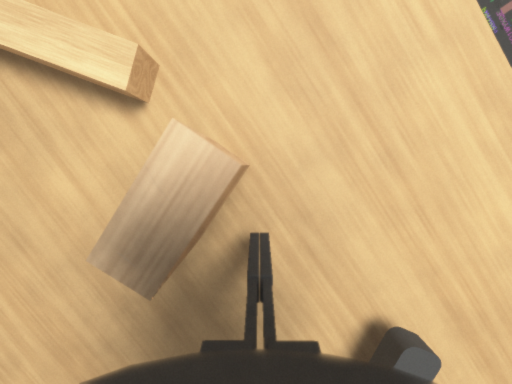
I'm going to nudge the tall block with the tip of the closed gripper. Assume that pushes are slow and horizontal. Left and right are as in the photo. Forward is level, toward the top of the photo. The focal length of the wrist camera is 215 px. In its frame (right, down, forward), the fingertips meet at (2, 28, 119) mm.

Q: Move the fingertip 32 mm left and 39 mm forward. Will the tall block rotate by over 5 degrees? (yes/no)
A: yes
